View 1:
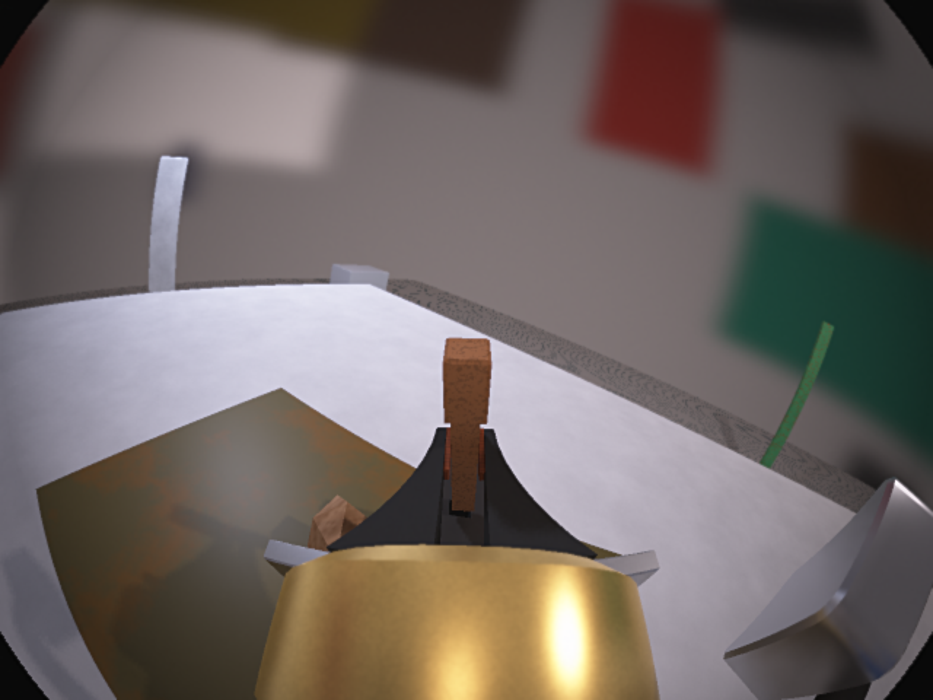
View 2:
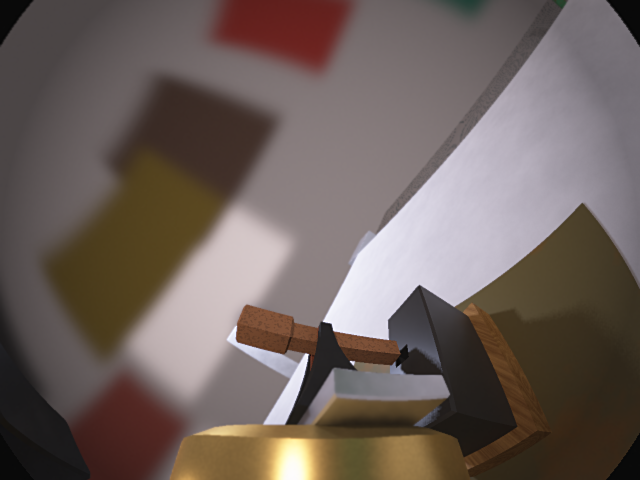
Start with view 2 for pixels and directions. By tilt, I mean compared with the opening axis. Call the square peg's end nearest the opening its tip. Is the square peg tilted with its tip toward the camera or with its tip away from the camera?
It's tilted 3° with its tip away from the camera.
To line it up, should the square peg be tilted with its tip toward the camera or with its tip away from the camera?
Tilt it 3° with its tip toward the camera.
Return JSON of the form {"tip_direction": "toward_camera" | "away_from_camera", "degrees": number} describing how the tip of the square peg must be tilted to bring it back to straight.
{"tip_direction": "toward_camera", "degrees": 3}
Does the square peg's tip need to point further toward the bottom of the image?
Yes
